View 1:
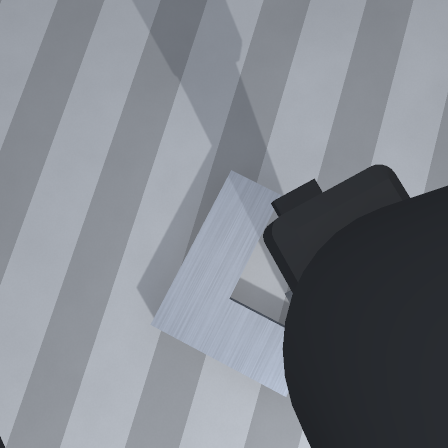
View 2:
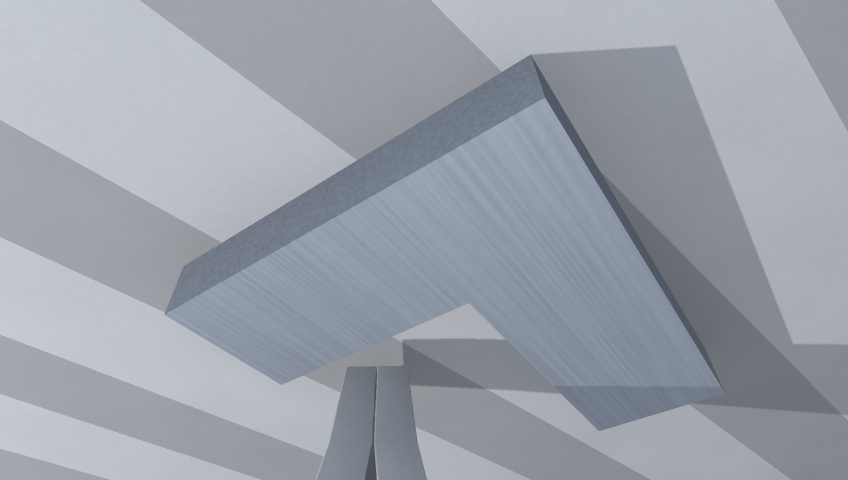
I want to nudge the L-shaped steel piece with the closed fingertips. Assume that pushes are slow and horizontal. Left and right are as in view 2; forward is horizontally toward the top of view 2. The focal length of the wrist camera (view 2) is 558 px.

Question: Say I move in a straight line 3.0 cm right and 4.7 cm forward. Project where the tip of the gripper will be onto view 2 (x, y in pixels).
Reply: (539, 240)

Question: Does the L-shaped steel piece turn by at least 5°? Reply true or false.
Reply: false
